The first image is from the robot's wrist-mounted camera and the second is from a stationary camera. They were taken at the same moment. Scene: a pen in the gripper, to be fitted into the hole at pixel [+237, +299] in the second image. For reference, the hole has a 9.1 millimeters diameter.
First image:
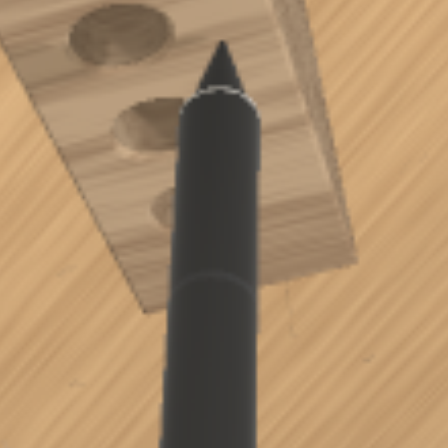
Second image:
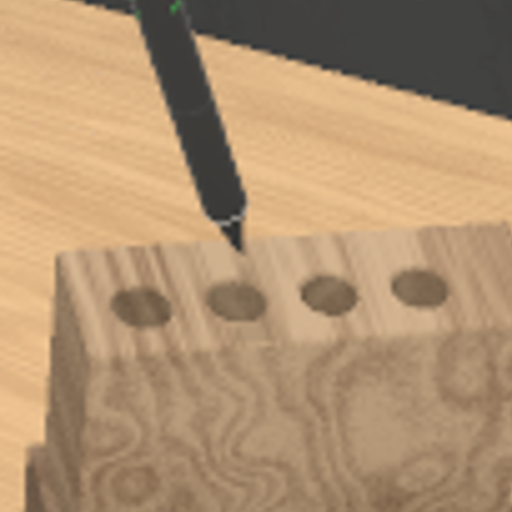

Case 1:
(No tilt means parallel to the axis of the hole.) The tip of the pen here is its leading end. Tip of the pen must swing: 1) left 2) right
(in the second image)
1
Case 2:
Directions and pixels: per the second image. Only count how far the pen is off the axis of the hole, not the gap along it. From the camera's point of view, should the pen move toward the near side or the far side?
Toward the near side.
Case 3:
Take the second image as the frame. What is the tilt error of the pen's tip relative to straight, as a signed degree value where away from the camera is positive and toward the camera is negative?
+11°
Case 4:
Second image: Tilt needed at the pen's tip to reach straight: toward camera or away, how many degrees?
Toward, 11°
